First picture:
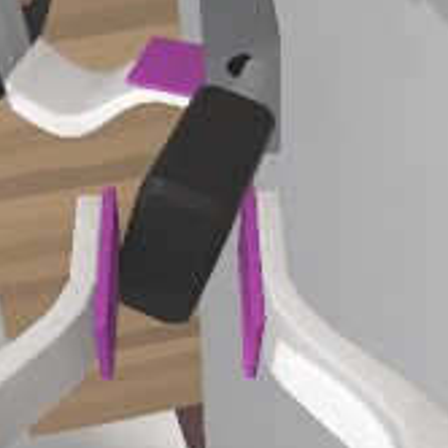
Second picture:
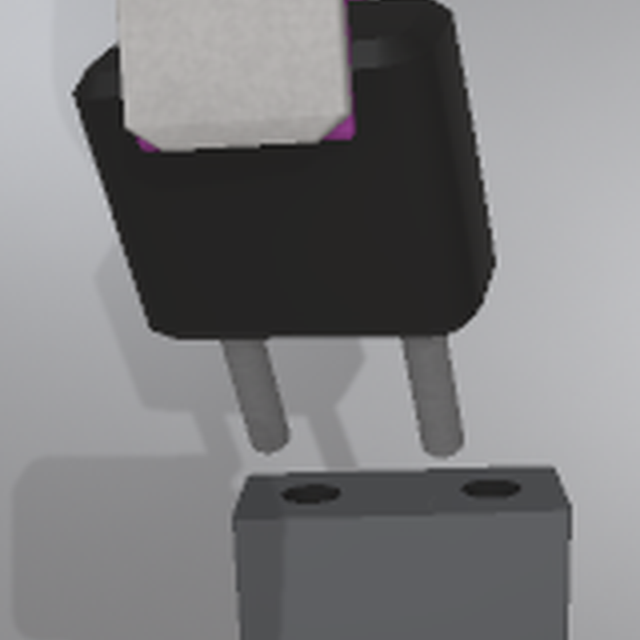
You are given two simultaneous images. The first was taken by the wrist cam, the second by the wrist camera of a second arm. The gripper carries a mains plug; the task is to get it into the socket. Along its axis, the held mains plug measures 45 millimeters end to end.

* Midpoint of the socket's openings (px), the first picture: (244, 100)
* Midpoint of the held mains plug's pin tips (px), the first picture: (244, 102)
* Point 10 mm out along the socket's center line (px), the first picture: (247, 135)
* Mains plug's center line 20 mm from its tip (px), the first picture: (213, 166)
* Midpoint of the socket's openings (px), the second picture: (401, 491)
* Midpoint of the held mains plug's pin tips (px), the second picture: (355, 445)
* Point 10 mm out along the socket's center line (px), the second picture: (398, 399)
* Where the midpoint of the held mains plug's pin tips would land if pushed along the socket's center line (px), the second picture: (357, 493)
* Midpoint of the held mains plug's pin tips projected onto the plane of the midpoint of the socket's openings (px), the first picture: (243, 84)
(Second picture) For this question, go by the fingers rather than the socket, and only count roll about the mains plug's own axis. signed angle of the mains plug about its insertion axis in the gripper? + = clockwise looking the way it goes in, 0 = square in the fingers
+14°
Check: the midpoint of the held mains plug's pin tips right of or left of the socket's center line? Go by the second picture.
Left
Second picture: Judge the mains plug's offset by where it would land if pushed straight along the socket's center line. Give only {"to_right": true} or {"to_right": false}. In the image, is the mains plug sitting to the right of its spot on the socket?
{"to_right": false}
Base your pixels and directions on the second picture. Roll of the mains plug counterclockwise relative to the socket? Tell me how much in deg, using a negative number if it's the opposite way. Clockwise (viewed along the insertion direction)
-17
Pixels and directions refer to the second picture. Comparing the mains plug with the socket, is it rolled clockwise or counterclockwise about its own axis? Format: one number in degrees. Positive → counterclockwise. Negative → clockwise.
-17
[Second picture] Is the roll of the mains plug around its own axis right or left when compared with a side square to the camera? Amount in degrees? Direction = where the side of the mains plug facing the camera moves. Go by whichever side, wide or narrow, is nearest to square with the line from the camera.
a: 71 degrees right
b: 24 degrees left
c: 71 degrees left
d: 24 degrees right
b
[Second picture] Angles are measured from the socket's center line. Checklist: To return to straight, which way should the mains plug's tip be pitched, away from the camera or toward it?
The tip should be pitched 20° toward the camera.
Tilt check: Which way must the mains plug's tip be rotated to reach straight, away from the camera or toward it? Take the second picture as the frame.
The tip must be rotated 20° toward the camera.
